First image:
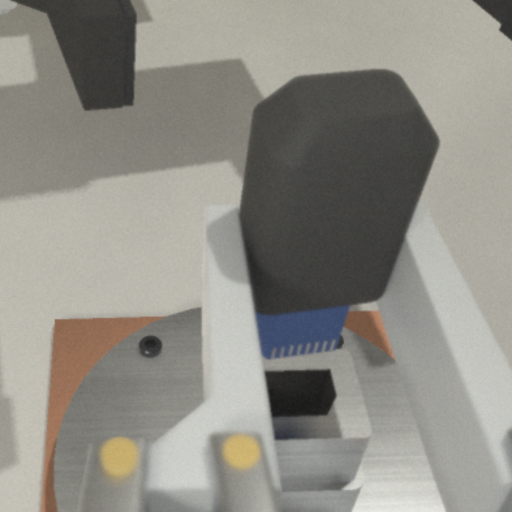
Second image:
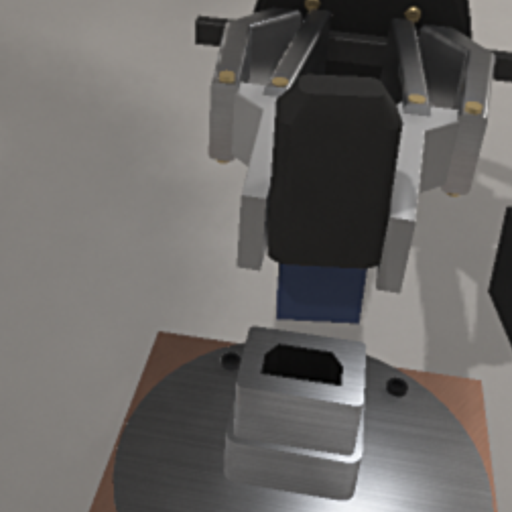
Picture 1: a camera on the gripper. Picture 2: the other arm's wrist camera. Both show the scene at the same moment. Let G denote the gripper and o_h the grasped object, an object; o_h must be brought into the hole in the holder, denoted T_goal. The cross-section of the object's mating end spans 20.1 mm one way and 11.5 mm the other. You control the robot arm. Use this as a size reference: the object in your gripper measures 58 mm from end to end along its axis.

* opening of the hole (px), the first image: (289, 392)
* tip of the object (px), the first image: (292, 332)
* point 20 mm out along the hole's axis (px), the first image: (301, 335)
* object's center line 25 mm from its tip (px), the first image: (314, 248)
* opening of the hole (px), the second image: (303, 363)
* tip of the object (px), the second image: (316, 307)
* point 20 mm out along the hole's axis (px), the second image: (310, 304)
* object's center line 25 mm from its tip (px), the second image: (325, 221)
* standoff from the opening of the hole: 19.9 mm
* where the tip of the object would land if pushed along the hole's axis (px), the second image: (309, 366)
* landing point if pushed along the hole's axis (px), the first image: (281, 389)

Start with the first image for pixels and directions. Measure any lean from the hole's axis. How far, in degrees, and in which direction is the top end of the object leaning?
2° to the right

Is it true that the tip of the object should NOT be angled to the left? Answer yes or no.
yes

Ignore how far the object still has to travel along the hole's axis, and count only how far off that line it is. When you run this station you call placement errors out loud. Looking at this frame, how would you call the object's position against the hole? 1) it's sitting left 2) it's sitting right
1

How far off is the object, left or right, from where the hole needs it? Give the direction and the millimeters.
1.8 mm left

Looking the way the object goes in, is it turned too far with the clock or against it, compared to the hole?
Against it

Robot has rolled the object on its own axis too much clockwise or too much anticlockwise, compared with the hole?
anticlockwise

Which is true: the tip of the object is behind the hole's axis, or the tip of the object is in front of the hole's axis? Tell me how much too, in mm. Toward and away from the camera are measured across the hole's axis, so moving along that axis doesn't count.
0.3 mm behind

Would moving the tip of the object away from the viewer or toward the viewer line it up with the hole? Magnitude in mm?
0.3 mm toward

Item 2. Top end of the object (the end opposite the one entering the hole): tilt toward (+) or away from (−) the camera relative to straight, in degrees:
2°

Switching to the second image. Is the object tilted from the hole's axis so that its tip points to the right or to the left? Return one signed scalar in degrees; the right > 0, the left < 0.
+1

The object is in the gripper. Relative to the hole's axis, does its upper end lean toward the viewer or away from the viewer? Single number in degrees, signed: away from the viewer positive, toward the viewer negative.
+3

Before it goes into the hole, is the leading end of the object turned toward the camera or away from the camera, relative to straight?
toward
